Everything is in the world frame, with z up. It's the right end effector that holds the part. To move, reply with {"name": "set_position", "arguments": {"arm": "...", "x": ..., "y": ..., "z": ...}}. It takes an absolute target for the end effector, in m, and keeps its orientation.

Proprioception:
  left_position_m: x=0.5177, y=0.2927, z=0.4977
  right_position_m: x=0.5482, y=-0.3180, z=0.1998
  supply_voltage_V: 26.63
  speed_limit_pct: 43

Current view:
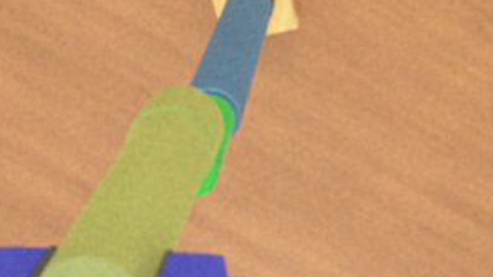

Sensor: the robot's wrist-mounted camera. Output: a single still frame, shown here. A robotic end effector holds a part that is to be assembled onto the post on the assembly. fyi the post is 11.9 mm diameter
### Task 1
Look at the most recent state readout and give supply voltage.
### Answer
26.63 V
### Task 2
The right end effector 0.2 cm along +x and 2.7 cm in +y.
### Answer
{"name": "set_position", "arguments": {"arm": "right", "x": 0.5502, "y": -0.2910, "z": 0.1998}}
